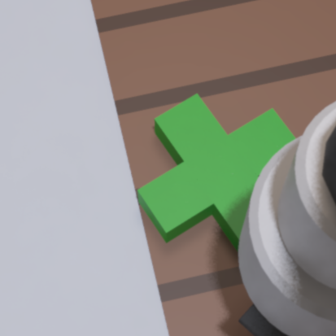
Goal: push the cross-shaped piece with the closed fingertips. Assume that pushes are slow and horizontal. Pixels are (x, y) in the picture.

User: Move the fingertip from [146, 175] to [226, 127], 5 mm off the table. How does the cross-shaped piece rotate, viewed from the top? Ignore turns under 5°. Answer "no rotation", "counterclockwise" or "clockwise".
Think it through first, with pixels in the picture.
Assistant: In the picture, it goes mostly right.
The center of mass is at [219, 175].
The push's line passes above the center of mass.
Pushing right, above the center of mass, turns it clockwise.
Answer: clockwise
